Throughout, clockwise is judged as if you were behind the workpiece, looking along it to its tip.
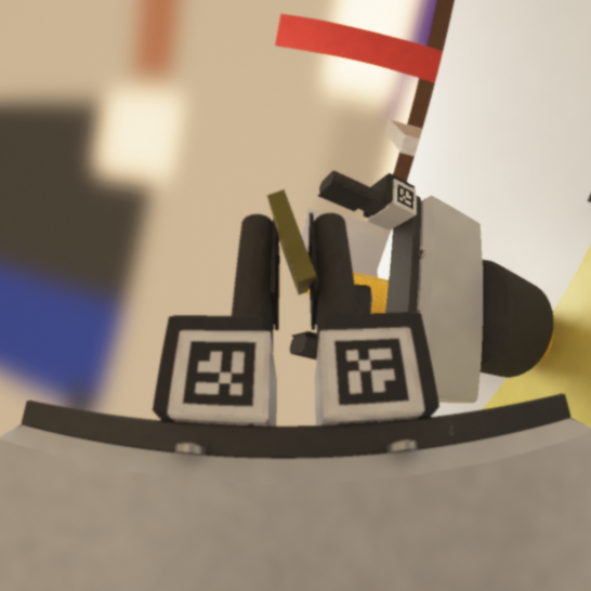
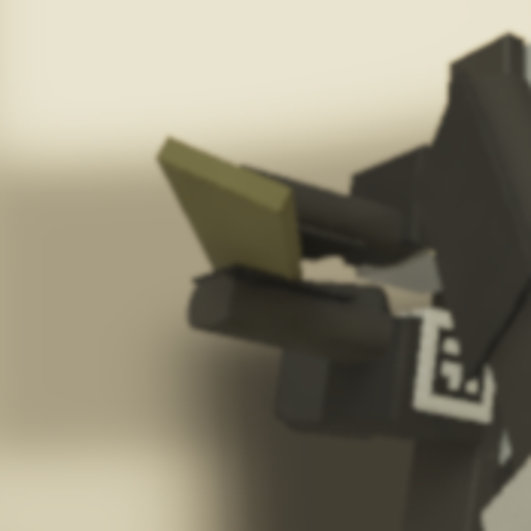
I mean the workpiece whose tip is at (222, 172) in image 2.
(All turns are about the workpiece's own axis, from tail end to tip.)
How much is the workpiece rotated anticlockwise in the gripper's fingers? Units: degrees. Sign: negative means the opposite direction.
19
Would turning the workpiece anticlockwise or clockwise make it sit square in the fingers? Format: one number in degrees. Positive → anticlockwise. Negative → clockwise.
-19
